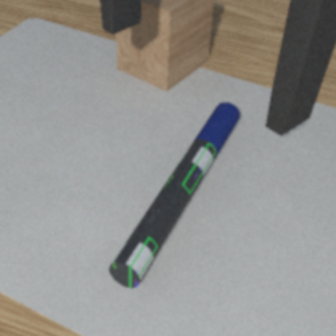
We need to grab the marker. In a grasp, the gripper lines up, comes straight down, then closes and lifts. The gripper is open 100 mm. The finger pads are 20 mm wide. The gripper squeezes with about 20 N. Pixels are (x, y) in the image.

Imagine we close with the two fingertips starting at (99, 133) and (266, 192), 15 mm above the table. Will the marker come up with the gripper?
No
